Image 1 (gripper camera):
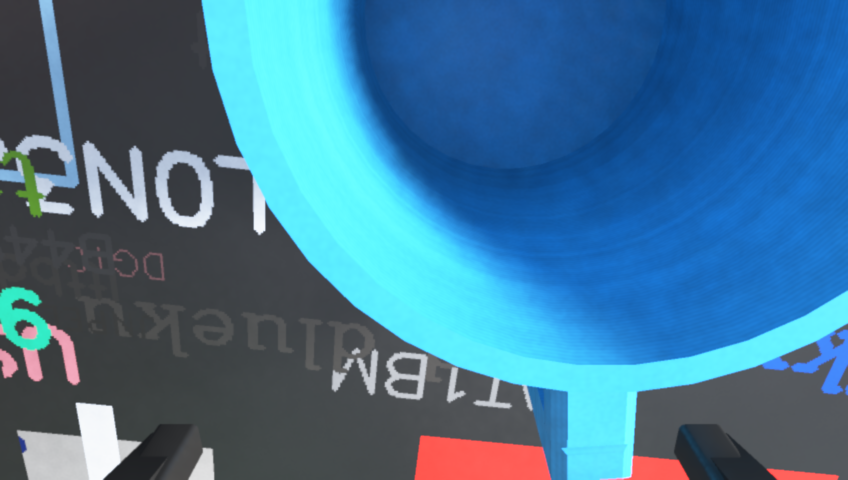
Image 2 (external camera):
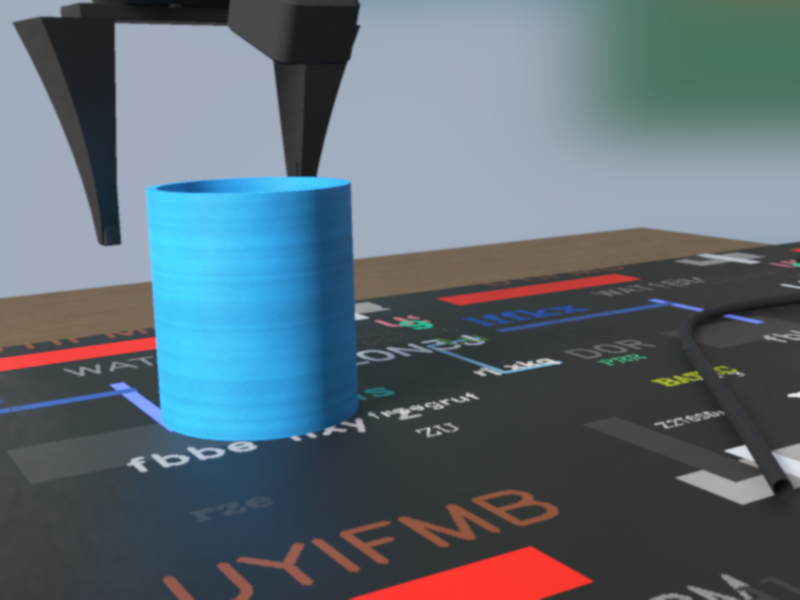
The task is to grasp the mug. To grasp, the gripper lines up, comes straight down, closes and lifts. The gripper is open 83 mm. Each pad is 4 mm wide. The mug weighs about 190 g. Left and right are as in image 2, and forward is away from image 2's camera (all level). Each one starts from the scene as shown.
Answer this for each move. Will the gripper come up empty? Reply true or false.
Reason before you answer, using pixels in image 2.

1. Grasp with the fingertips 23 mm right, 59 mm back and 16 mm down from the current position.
Open fingertips: (144, 309) and (338, 280)
Their height above the table: 44 mm
Way in: clear.
The fingers overlap it by 41 mm from their tips.
Width at the pads: 72 mm
Once gripped, the pads press on it about 5° from head-on.
Weight: about 190 g
Center of mass: (246, 313), 2 mm horizontally from the middle of where it's gripped
The pads can hold that.
Answer: false

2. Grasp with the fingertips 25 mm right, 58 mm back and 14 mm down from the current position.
Open fingertips: (148, 305) and (341, 276)
Their height above the table: 45 mm
Way in: clear.
The fingers overlap it by 40 mm from their tips.
Width at the pads: 72 mm
Once gripped, the pads press on it about 5° from head-on.
Weight: about 190 g
Center of mass: (246, 313), 2 mm horizontally from the middle of where it's gripped
The pads can hold that.
Answer: false

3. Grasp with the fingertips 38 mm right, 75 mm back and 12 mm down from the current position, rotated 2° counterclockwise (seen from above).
Open fingertips: (178, 308) and (372, 277)
Their height above the table: 47 mm
Way in: clear.
The fingers overlap it by 38 mm from their tips.
Width at the pads: 67 mm
Once gripped, the pads press on it about 10° from head-on.
Weight: about 190 g
Center of mass: (246, 313), 22 mm horizontally from the middle of where it's gripped
The pads can hold that.
Answer: false

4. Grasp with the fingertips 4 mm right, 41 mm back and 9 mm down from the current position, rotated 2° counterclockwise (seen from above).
Open fingertips: (105, 283) and (293, 258)
Their height above the table: 50 mm
Way in: clear.
The fingers overlap it by 35 mm from their tips.
Width at the pads: 48 mm
Once gripped, the pads press on it head-on.
Weight: about 190 g
Center of mass: (246, 313), 26 mm horizontally from the middle of where it's gripped
The pads can hold that.
Answer: false

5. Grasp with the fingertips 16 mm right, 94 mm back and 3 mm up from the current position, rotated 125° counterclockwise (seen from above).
Open fingertips: (102, 256) and (321, 262)
Their height above the table: 63 mm
Way in: clear.
The fingers overlap it by 23 mm from their tips.
They meet a corner or a slope.
That's too steep for friction to hold.
Answer: true

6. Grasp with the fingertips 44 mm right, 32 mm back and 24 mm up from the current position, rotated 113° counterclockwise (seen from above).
Open fingertips: (220, 180) and (394, 184)
Their height above the table: 83 mm
Way in: clear.
The fingers overlap it by 2 mm from their tips.
They meet a corner or a slope.
That's too steep for friction to hold.
Answer: true

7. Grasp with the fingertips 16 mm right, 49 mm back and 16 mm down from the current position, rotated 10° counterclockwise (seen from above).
Open fingertips: (140, 307) and (309, 275)
Their height above the table: 44 mm
Way in: clear.
The fingers overlap it by 42 mm from their tips.
Width at the pads: 66 mm
Once gripped, the pads press on it about 20° from head-on.
Weight: about 190 g
Center of mass: (246, 313), 13 mm horizontally from the middle of where it's gripped
The pads can hold that.
Answer: false
